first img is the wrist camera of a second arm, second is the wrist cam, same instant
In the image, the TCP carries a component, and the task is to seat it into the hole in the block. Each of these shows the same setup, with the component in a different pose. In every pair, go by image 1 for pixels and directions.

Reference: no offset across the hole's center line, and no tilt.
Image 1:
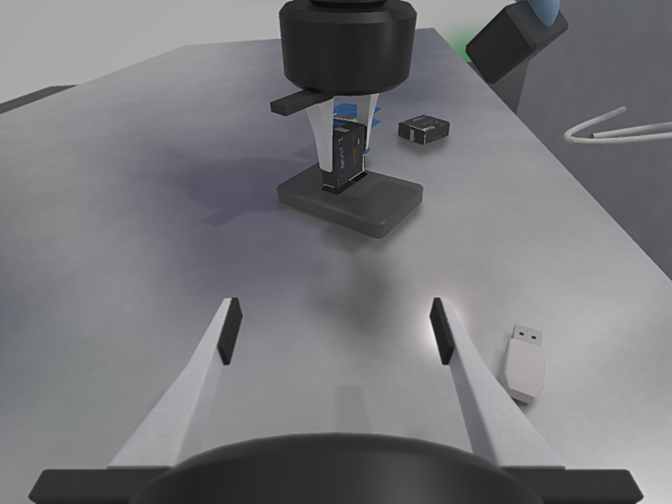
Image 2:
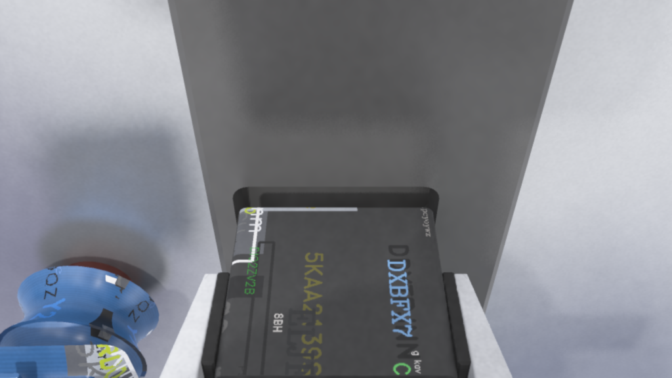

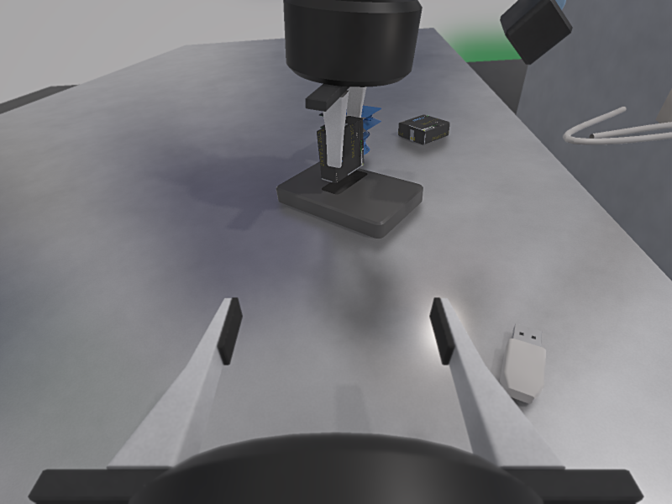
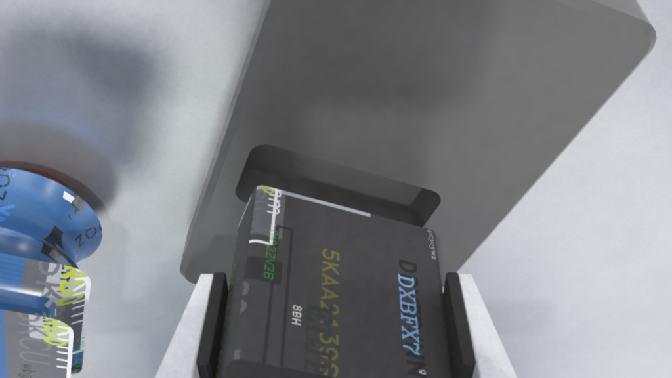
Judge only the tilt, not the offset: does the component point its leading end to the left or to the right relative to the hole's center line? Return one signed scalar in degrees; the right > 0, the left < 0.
0.0

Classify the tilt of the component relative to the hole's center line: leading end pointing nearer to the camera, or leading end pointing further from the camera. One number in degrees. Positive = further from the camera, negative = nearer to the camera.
0.0

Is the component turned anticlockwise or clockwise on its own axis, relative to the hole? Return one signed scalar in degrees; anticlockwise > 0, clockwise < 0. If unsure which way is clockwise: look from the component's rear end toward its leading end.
0.0

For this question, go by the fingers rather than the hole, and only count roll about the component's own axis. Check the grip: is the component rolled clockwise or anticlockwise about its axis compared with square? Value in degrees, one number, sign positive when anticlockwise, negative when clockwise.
-20.8

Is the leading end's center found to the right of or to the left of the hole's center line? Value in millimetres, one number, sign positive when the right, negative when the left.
-1.0

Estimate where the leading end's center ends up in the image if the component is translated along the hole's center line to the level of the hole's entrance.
[343, 181]

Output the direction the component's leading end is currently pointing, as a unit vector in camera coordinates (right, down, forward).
[0.07, 0.78, 0.62]

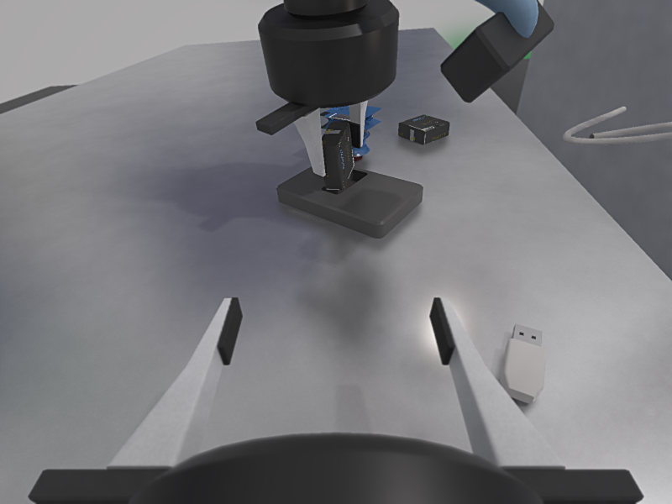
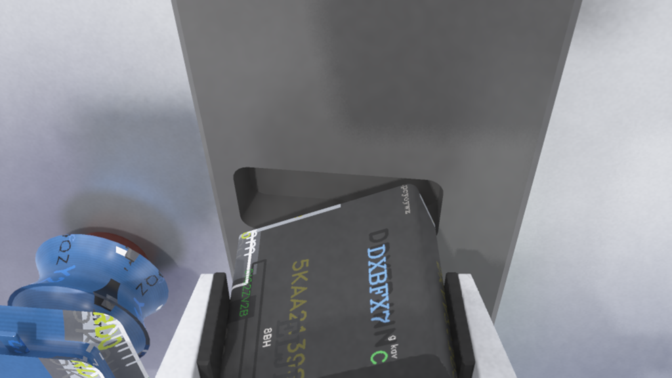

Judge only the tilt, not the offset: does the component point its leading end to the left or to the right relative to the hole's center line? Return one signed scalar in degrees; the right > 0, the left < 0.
+4.4

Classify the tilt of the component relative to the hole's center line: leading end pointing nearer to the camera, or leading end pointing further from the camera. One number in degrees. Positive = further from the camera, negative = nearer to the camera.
+5.6

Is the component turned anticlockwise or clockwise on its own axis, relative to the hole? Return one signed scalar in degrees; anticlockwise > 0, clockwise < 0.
+22.2

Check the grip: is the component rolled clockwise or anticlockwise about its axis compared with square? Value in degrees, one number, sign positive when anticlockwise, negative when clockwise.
+23.4

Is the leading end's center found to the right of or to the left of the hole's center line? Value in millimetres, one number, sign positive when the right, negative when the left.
-3.5

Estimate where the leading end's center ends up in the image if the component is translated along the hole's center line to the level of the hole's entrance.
[340, 180]

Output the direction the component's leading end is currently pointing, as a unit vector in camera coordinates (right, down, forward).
[0.15, 0.71, 0.69]
